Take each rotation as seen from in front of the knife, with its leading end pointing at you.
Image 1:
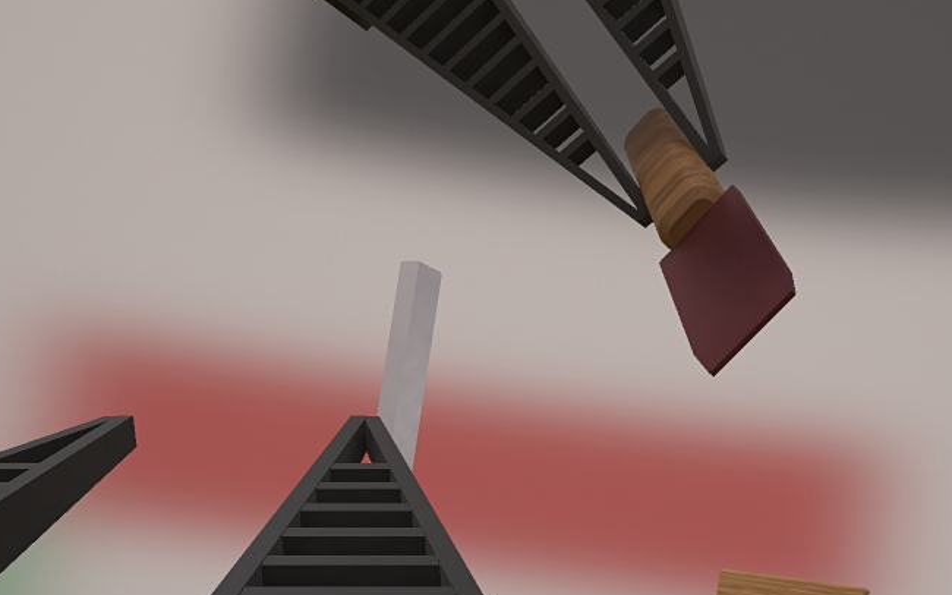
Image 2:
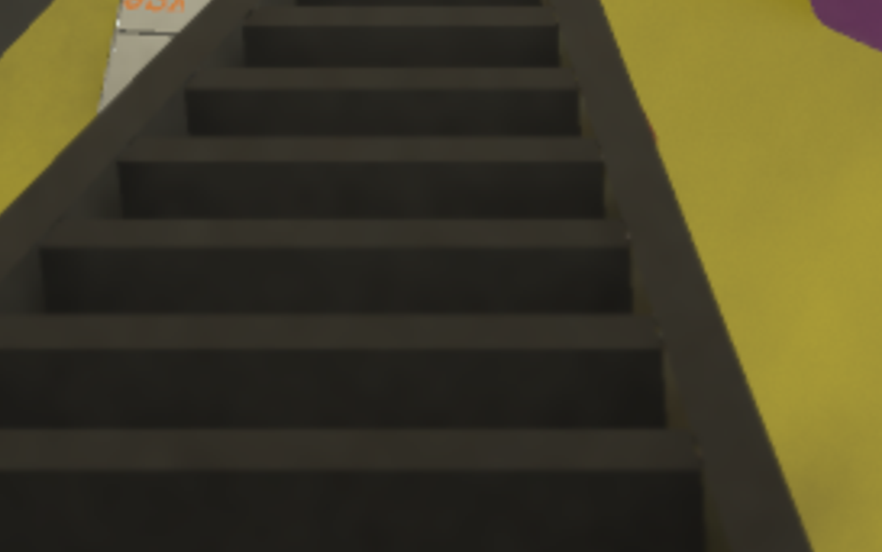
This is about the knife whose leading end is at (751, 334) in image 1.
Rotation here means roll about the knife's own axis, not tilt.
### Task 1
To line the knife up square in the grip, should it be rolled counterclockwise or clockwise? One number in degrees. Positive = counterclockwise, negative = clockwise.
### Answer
-8
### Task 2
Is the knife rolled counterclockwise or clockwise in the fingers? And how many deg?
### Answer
counterclockwise, 8°
